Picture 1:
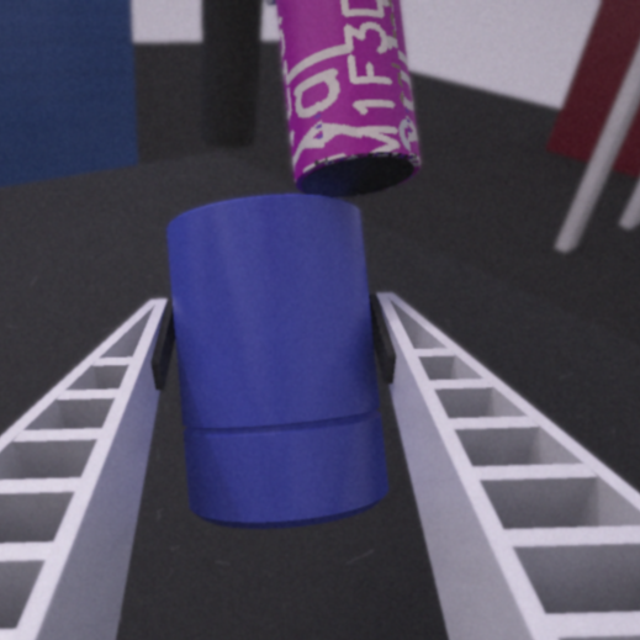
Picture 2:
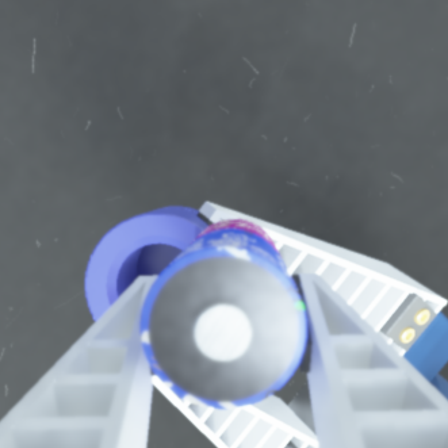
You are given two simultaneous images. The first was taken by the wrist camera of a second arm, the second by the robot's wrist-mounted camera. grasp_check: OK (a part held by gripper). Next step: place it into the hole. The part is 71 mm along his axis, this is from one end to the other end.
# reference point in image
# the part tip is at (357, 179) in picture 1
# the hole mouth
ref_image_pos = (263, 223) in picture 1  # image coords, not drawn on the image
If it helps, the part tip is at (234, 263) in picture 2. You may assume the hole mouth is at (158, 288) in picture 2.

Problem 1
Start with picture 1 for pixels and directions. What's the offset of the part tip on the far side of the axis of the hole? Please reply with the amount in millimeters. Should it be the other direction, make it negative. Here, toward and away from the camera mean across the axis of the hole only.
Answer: -9.1
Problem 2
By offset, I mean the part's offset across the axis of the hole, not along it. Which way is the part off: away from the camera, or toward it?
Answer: toward
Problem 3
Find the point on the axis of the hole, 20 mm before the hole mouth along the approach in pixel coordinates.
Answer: (254, 120)
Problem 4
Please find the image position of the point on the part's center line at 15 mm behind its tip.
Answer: (347, 93)
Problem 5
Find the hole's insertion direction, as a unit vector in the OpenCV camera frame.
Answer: [0.09, 0.99, -0.06]
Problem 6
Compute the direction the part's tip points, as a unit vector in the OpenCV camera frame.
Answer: [0.10, 0.99, -0.07]
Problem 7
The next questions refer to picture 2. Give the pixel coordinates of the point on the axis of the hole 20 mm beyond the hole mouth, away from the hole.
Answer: (147, 303)
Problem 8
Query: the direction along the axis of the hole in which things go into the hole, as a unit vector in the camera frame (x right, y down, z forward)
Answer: [0.00, -0.22, 0.97]
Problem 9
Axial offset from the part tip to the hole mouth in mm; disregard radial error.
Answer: 3.5 mm
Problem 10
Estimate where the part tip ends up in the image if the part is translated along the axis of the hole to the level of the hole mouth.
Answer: (234, 261)
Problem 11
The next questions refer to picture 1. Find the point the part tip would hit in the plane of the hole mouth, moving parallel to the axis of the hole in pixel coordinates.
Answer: (359, 199)
